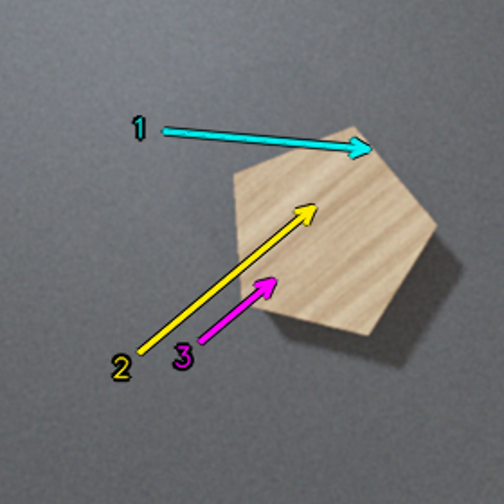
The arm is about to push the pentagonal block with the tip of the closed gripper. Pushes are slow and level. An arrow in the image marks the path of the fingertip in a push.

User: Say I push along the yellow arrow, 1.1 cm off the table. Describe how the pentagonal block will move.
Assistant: It slides, and turns clockwise by about 25° (seen from above).
